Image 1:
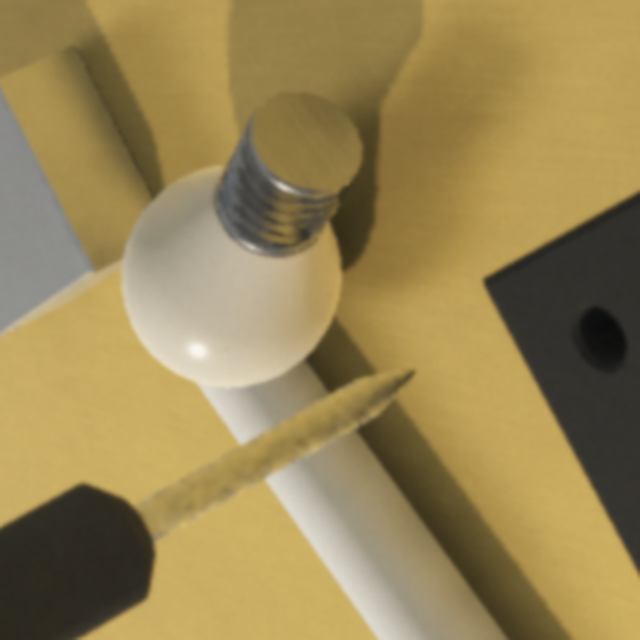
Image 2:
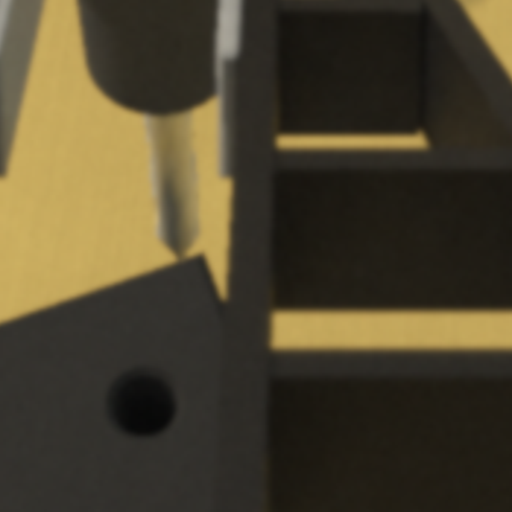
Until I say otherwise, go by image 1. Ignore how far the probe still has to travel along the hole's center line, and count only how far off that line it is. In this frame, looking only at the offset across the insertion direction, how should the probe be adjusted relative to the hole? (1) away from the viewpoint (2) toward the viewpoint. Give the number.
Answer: 2

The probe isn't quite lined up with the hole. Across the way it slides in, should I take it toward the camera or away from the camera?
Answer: toward

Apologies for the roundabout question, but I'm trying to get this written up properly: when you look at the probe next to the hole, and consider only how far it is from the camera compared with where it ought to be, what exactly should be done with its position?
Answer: Move it closer to the camera

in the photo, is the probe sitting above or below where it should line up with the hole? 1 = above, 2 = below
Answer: 1

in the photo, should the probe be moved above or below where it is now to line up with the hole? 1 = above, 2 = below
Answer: 2
